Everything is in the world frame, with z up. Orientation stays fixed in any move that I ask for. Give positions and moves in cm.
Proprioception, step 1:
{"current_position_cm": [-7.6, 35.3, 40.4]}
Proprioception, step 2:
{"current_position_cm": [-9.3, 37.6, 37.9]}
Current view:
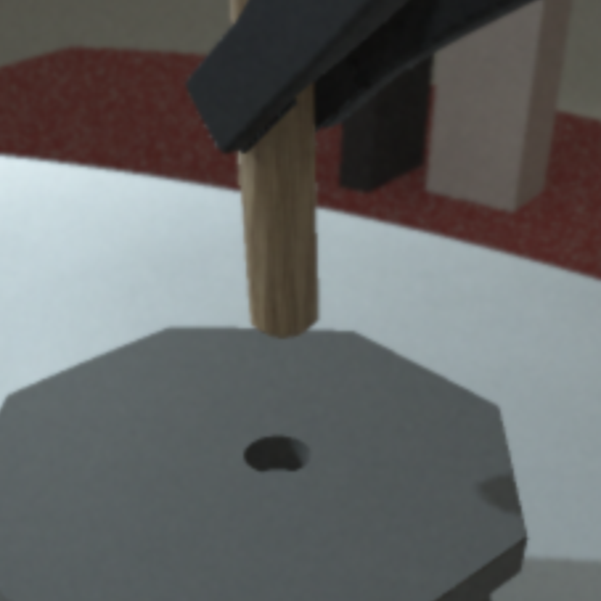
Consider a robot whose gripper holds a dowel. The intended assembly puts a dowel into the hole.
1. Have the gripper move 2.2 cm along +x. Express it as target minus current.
[2.2, 0.0, 0.0]
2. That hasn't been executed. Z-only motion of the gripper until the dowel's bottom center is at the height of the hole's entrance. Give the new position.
[-9.3, 37.6, 35.2]
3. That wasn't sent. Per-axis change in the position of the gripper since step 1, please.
[-1.7, 2.3, -2.5]
